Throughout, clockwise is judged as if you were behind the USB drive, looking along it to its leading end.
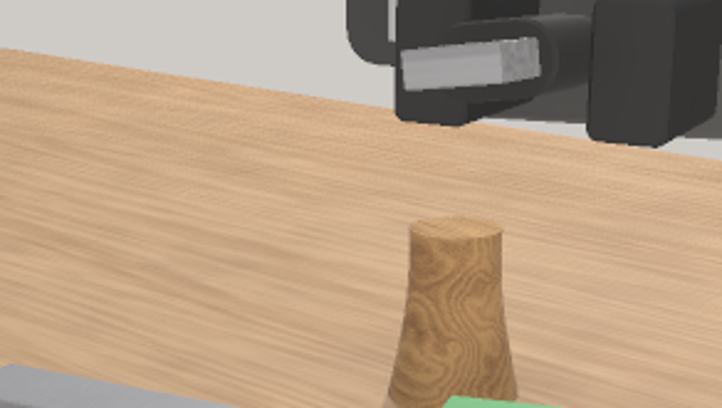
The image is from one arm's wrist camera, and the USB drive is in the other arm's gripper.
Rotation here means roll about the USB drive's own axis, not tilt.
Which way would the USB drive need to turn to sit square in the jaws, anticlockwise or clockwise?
anticlockwise
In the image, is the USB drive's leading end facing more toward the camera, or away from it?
toward
